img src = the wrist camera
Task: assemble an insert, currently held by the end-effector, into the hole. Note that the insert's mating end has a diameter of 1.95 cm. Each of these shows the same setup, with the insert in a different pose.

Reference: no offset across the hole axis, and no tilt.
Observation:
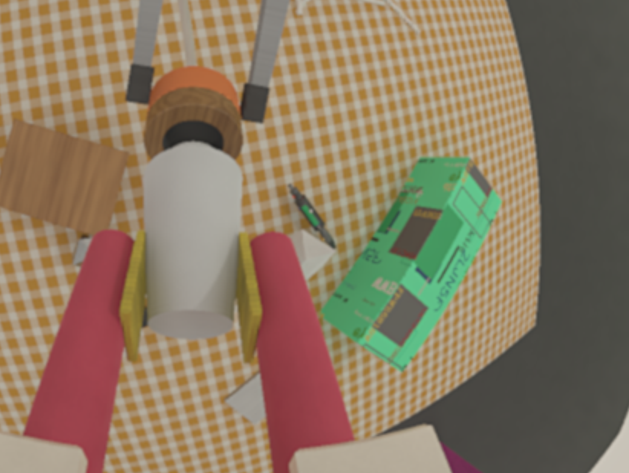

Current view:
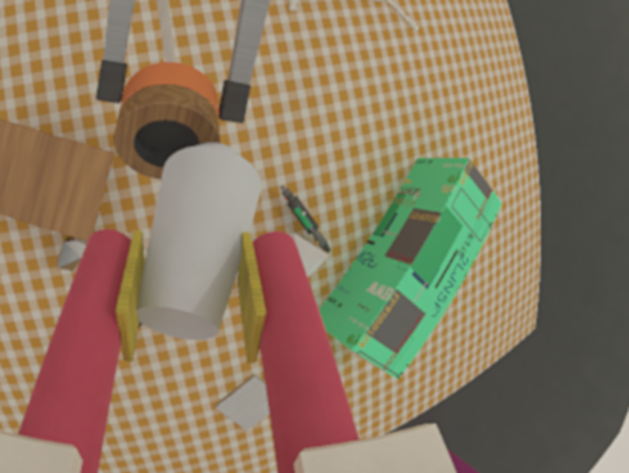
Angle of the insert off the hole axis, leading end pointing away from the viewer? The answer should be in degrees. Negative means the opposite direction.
0
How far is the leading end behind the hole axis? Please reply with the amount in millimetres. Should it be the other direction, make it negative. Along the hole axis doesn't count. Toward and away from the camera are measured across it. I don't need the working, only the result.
6

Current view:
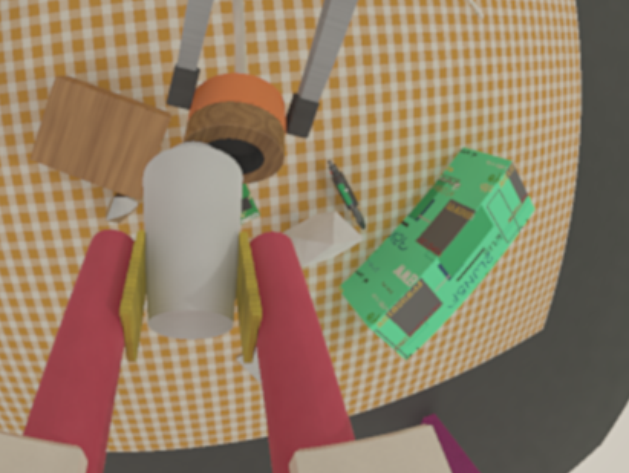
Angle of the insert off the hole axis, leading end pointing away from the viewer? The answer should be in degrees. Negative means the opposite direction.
11
